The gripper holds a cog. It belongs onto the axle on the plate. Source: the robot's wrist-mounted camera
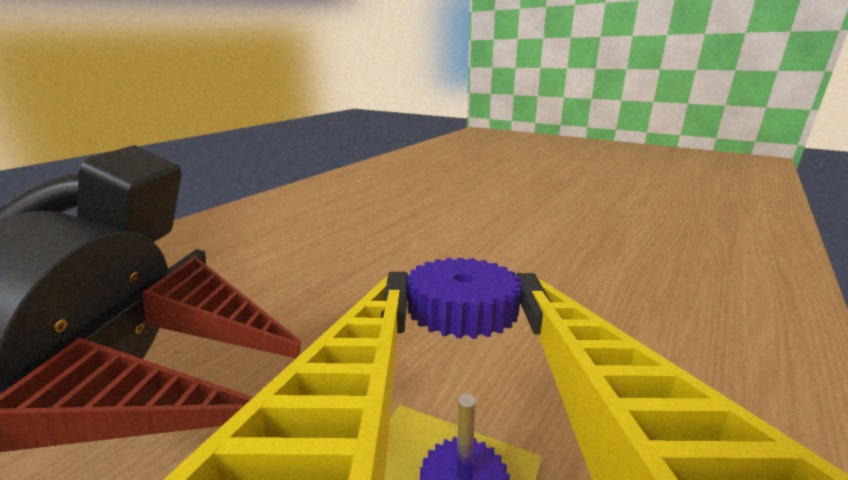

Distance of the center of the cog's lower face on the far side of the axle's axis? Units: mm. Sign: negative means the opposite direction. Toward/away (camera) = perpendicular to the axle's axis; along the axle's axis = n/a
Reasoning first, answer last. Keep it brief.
Lower end at [462, 308], axle at [467, 400]
Gap along the axis ≈ 41.6 mm
Pushed straight on, it lands at [460, 393]
Its miss has a component of 5.9 px away from the camera
Scale that way ≈ 1.9 px/mm
Offset = 5.9 / 1.9 = 3.1 mm
Answer: 3.1
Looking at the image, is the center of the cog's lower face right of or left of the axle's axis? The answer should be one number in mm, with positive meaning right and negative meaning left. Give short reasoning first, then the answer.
Lower end at [462, 308], axle at [467, 400]
Gap along the axis ≈ 41.6 mm
Pushed straight on, it lands at [460, 393]
Its miss has a component of 6.9 px left
Scale that way ≈ 2.49 px/mm
Offset = 6.9 / 2.49 = 2.8 mm
Answer: -2.8
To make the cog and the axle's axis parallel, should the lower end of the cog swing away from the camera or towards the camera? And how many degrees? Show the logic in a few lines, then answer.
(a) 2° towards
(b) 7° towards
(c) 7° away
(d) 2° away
If it were straight, the cog would be seen about 55° from end-on
It's seen about 62° from end-on
Its top leans 62 - 55 = 7° away from the camera, so its lower end points towards the camera
Answer: c
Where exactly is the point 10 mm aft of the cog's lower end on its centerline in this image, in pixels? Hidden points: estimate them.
[463, 283]
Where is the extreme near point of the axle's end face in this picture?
[466, 406]
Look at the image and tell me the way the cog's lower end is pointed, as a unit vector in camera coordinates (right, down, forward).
[-0.01, 0.95, 0.33]
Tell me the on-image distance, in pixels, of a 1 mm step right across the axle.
2.5
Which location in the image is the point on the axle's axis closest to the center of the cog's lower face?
[470, 313]
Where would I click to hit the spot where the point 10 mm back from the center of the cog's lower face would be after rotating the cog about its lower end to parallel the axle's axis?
[463, 285]
